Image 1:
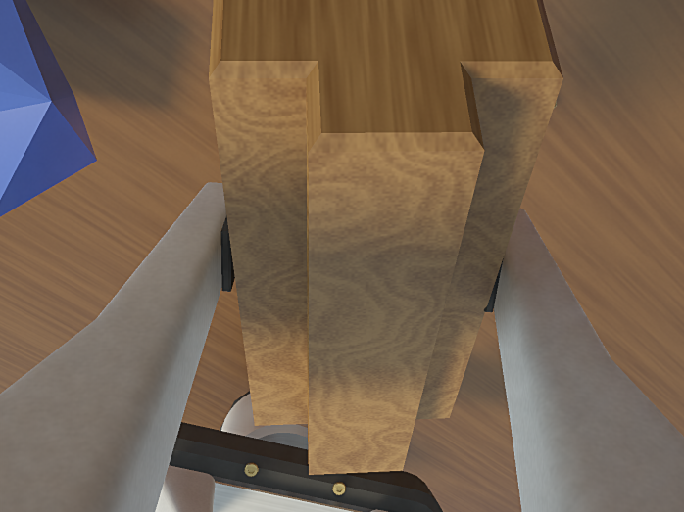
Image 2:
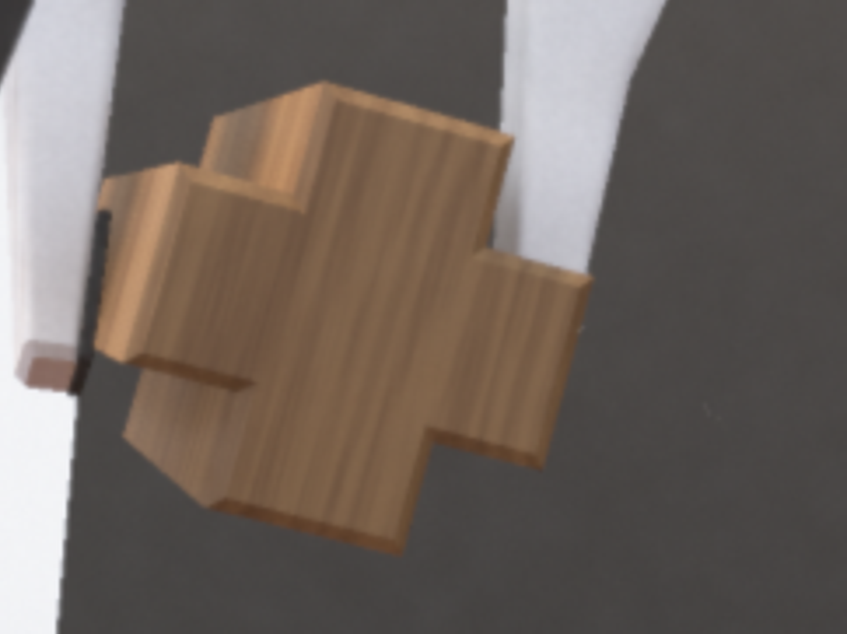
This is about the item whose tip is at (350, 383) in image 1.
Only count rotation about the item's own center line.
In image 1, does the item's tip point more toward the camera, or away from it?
Away
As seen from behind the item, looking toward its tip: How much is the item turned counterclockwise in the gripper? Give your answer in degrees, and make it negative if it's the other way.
+7
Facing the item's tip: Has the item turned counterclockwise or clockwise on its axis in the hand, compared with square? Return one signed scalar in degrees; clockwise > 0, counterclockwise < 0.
+7
